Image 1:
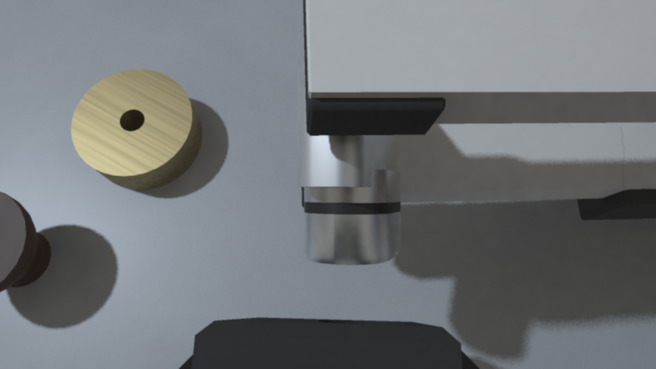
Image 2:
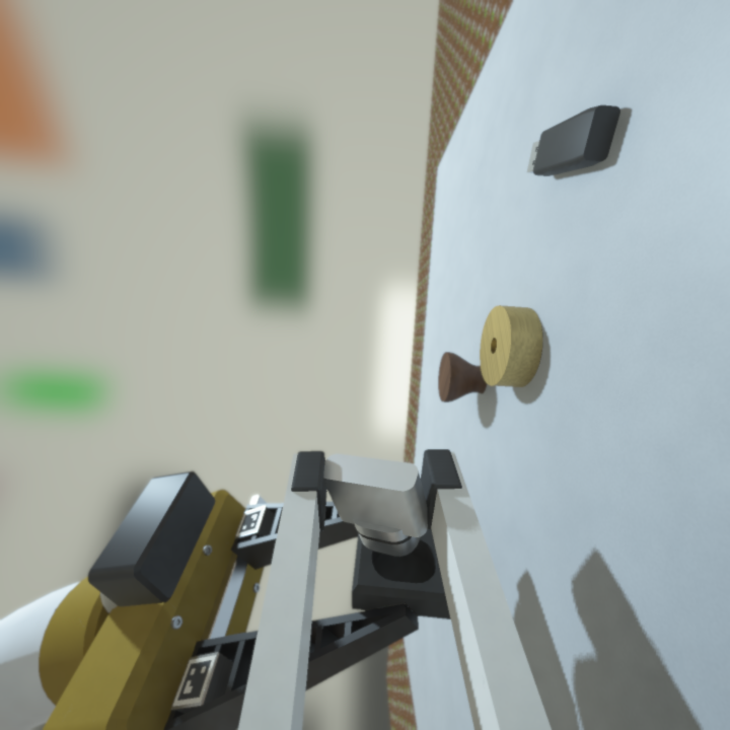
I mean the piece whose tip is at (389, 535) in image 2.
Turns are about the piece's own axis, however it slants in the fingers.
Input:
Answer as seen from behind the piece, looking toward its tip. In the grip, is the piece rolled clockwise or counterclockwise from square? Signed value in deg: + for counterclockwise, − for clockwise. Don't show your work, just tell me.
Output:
-23
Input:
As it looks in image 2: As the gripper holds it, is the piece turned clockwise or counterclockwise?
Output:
clockwise
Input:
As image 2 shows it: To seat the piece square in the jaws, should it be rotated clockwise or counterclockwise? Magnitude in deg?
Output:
counterclockwise, 23°
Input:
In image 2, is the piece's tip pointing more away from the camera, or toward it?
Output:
away
